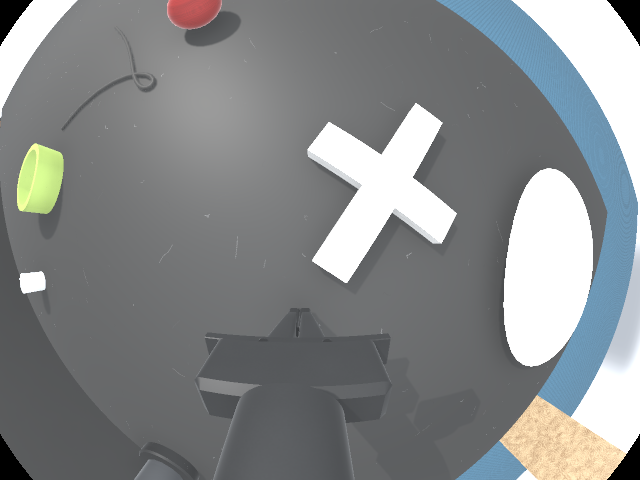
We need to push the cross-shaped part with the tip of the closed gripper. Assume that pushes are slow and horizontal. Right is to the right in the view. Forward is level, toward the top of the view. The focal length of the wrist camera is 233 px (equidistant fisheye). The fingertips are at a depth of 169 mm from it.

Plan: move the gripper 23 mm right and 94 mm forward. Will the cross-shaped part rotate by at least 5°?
Yes

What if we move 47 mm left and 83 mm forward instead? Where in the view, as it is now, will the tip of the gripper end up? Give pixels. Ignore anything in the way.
[238, 202]

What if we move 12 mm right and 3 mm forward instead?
[315, 309]
